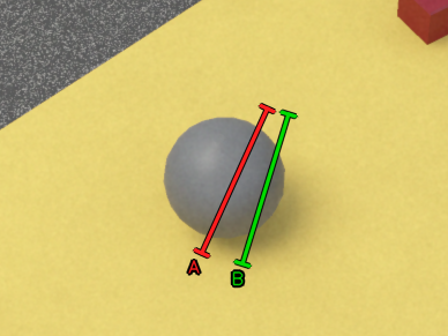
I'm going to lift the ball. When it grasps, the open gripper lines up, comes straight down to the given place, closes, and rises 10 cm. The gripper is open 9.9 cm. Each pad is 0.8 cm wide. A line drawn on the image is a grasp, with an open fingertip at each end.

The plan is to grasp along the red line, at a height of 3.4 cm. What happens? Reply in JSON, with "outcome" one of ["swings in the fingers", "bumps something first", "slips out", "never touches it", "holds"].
{"outcome": "holds"}
